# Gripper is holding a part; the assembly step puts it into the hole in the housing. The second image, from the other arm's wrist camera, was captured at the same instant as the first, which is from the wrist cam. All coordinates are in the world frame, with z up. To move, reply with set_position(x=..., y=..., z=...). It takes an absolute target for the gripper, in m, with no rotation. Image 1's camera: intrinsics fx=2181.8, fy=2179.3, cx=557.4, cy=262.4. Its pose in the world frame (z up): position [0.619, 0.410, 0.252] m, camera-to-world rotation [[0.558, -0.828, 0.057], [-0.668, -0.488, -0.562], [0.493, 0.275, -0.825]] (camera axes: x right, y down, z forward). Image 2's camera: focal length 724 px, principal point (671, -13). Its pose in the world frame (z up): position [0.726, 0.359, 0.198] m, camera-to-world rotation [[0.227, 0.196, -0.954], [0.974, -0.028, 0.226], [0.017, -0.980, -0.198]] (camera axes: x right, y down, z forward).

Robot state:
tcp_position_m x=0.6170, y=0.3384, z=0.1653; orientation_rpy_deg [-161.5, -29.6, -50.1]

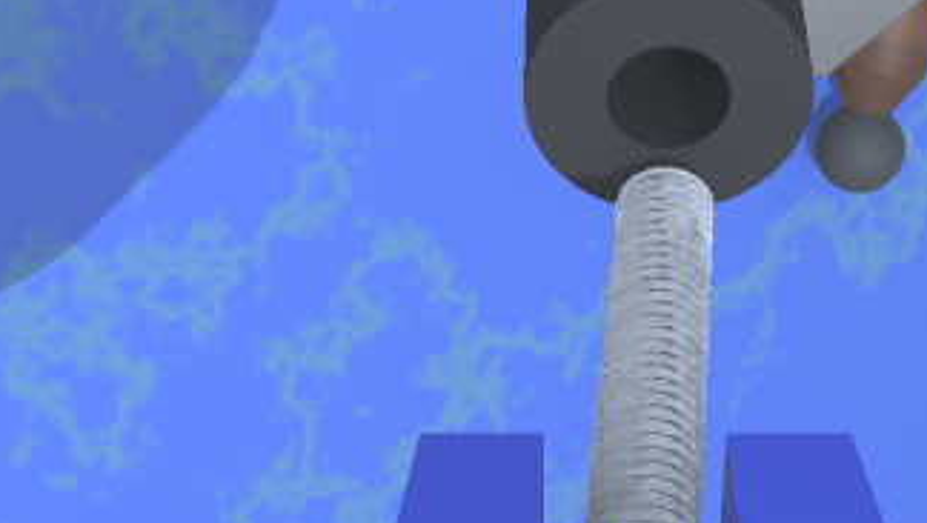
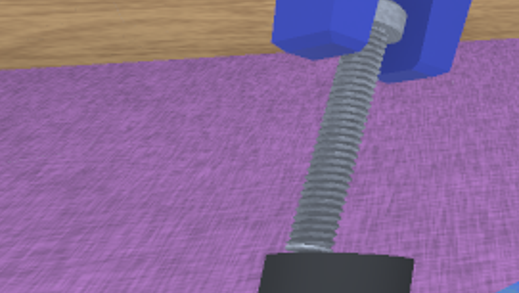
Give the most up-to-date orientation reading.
[-161.5, -29.6, -50.1]
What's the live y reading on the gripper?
0.3384
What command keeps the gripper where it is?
set_position(x=0.6170, y=0.3384, z=0.1653)
